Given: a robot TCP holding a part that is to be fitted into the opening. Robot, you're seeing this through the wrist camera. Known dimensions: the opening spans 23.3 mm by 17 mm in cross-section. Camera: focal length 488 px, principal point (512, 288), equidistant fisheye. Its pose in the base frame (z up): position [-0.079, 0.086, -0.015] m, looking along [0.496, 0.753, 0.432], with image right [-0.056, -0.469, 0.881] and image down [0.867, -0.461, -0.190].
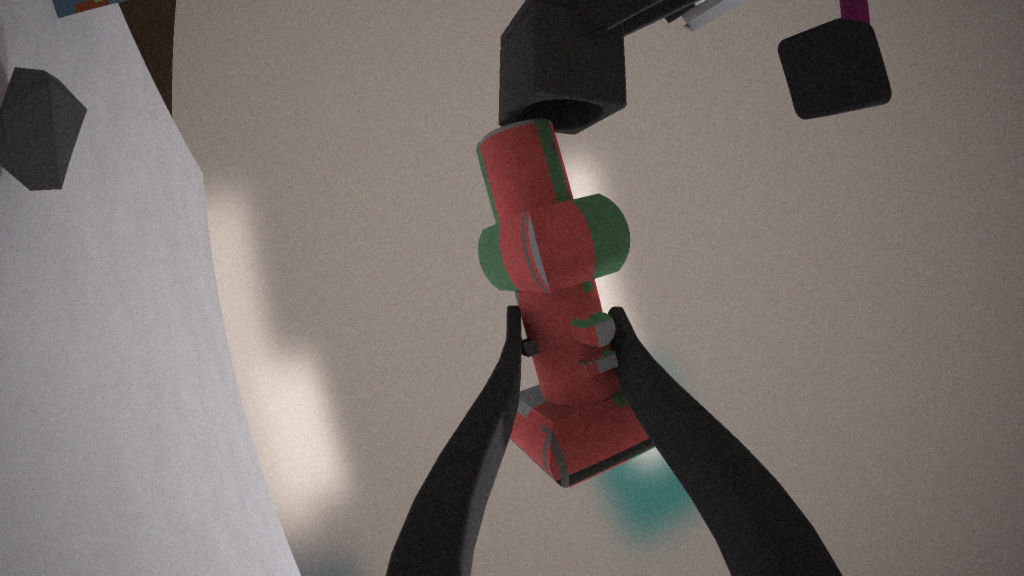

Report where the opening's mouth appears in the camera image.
(558, 116)
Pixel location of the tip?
(512, 134)
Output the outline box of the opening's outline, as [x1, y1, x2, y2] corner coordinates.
[516, 99, 602, 129]
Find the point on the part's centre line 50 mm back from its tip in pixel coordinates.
(566, 336)
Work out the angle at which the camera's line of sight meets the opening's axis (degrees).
72.6°
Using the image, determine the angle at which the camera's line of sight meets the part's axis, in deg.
77.8°
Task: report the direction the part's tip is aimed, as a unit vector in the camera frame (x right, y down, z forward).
[-0.26, -0.96, -0.09]
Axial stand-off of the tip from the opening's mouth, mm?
2.9 mm
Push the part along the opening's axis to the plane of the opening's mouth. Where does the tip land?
(512, 122)
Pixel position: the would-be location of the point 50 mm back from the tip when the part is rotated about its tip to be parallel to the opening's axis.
(509, 345)
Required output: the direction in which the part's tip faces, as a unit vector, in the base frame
[-0.86, 0.50, -0.09]
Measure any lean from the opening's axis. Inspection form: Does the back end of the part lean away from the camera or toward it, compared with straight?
The back end leans 3.4° away from the camera.
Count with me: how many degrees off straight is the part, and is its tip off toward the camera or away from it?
3.4 degrees, toward the camera.
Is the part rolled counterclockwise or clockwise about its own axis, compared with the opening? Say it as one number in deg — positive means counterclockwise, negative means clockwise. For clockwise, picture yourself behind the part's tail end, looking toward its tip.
-0.8
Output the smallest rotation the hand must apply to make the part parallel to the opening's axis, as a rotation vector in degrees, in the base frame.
[7, 14, 5]
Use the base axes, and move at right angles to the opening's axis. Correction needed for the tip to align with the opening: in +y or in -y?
-y
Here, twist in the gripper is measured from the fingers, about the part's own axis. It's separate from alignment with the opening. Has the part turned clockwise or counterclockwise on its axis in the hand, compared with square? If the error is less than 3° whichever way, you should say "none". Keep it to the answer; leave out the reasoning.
Clockwise
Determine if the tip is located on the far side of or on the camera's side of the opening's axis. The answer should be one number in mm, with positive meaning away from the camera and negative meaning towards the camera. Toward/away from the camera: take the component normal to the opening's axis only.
5.5
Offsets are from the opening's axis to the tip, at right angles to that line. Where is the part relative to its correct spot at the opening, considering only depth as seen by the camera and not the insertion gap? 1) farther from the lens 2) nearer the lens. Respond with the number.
1
